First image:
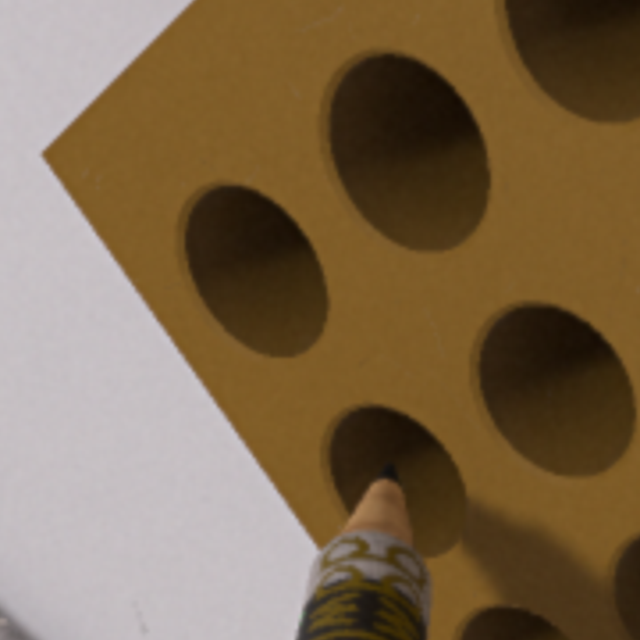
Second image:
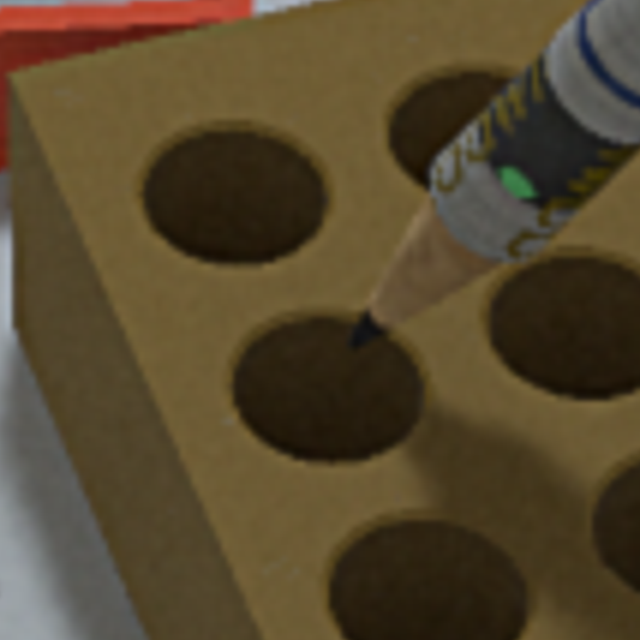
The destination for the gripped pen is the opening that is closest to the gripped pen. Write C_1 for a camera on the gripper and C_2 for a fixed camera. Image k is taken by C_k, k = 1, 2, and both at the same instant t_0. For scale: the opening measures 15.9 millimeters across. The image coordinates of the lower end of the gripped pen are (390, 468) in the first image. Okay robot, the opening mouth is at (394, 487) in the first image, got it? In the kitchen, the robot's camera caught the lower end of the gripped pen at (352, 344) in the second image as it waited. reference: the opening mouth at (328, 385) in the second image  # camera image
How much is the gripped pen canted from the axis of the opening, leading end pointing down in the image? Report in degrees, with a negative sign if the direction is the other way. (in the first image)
-17
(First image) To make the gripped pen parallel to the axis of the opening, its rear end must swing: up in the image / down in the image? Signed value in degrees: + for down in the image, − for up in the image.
-17
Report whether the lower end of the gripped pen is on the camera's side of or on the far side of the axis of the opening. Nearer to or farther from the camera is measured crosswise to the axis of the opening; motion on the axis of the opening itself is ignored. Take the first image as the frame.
camera's side
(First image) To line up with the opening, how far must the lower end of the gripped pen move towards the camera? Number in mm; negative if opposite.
-3.1
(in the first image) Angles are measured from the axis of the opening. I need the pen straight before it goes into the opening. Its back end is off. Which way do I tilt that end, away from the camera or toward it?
Away from the camera.
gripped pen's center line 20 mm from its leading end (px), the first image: (372, 576)
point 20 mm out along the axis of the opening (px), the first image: (276, 592)
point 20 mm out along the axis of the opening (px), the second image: (333, 219)
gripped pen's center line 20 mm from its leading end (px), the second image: (475, 218)
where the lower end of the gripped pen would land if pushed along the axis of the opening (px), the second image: (351, 359)
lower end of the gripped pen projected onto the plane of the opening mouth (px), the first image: (400, 459)
